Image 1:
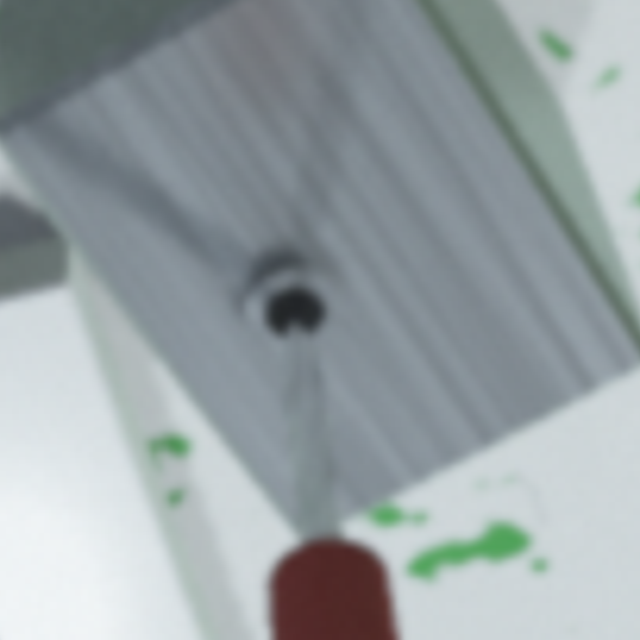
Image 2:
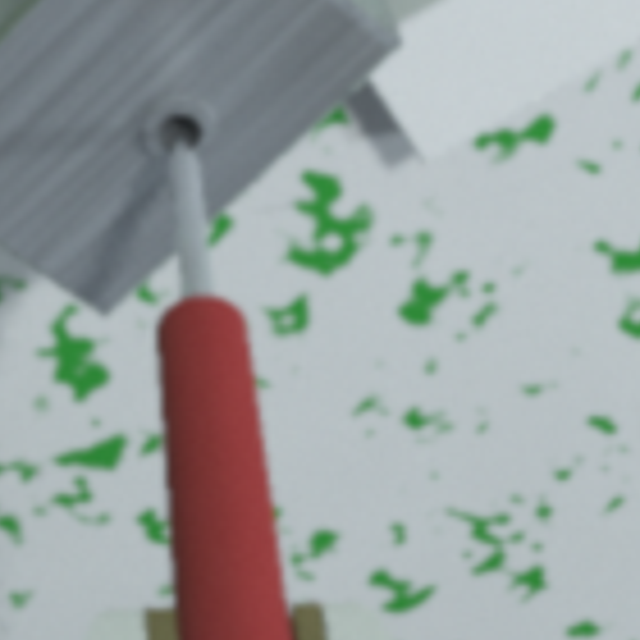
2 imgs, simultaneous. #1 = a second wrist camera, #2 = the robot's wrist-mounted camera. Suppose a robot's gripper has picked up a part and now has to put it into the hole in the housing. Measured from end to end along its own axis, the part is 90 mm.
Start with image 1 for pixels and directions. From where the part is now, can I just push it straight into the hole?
Yes. It's lined up and straight, so push it straight in.

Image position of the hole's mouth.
[294, 313]

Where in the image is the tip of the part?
[295, 323]

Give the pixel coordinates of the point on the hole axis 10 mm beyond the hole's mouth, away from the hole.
[302, 379]

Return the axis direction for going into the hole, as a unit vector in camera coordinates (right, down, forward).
[0.00, -0.37, 0.93]

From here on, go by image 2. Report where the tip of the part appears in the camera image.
[180, 140]

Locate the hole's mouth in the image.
[179, 133]

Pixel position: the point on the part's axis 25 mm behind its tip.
[195, 271]

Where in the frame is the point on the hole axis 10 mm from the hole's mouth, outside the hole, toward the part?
[185, 181]

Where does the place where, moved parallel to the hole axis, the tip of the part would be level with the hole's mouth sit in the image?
[179, 133]

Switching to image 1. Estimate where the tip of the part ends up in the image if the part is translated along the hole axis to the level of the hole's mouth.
[294, 313]

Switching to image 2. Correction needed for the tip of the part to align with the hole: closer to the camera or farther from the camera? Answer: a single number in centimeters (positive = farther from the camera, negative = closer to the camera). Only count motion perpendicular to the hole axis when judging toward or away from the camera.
0.00

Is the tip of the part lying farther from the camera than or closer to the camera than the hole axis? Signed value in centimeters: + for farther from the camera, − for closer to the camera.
0.00
